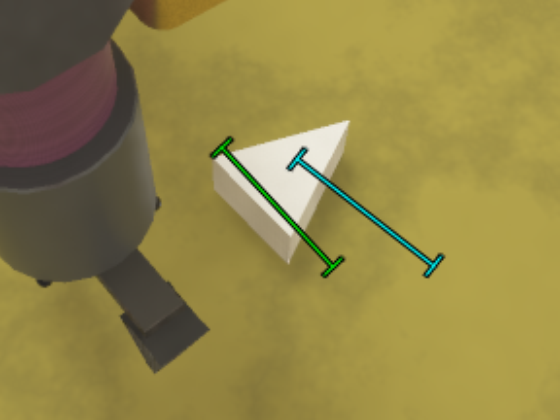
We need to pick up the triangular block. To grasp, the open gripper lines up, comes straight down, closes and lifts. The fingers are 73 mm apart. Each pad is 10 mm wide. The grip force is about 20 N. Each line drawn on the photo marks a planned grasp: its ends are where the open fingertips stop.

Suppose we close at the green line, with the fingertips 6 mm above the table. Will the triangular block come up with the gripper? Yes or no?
Yes
